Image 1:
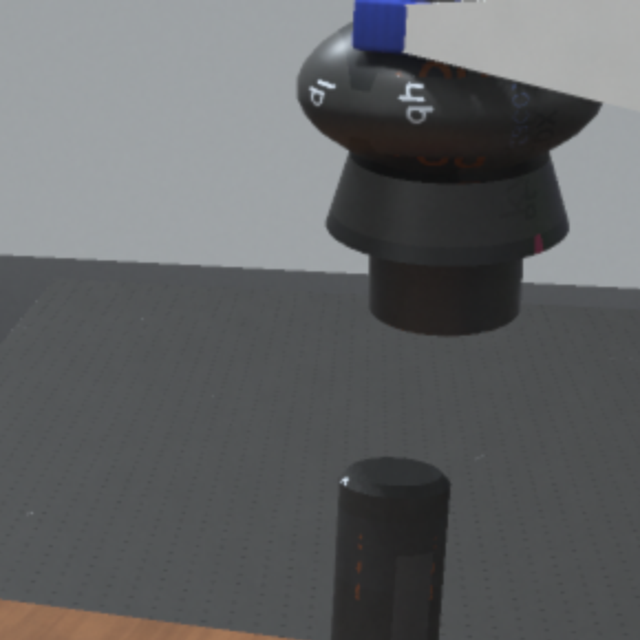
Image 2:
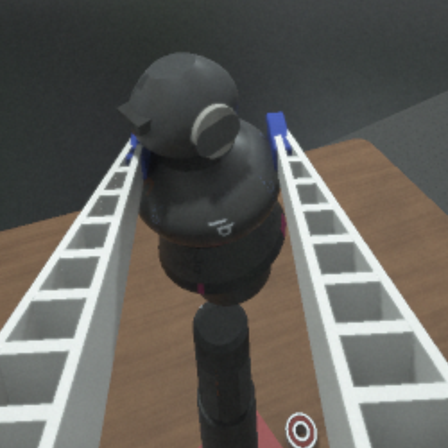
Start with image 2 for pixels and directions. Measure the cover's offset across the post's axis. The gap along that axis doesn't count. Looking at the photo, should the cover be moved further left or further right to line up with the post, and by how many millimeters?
Further left, 6 mm
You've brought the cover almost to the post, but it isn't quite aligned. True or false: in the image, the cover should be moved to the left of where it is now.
True
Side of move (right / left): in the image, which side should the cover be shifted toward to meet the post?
Left
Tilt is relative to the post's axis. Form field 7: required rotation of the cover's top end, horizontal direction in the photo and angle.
Right, 10°
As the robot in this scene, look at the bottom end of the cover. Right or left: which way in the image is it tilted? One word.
right
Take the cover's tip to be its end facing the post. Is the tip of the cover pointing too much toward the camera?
No
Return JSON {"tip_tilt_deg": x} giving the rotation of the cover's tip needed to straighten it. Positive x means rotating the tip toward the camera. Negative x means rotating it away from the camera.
{"tip_tilt_deg": 2}
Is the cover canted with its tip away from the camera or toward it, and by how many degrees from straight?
Tip away from the camera, 2°
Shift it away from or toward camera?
Away
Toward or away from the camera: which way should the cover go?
Away from the camera
